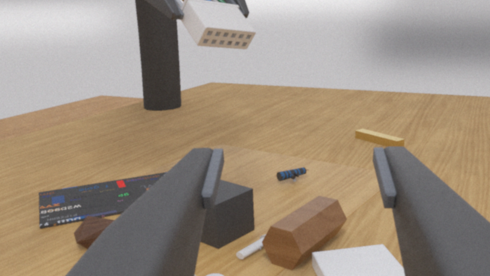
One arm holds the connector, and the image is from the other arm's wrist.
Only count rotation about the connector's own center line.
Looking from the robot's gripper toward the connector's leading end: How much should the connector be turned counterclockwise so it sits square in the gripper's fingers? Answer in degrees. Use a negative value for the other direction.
-8

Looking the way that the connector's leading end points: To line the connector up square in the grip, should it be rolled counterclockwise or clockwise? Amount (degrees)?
clockwise, 8°

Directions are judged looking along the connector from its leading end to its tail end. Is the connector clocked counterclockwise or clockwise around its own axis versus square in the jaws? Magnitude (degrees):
clockwise, 8°
